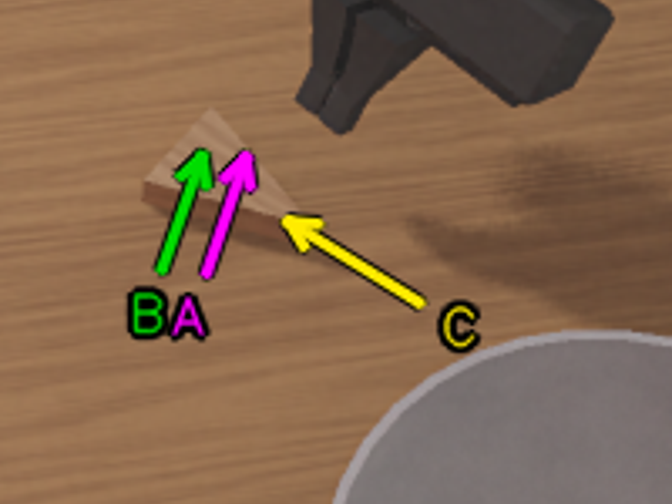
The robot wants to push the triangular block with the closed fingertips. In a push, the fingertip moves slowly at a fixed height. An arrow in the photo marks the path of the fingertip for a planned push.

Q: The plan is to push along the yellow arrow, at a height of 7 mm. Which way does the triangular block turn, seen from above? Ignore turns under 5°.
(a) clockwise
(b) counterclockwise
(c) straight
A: c
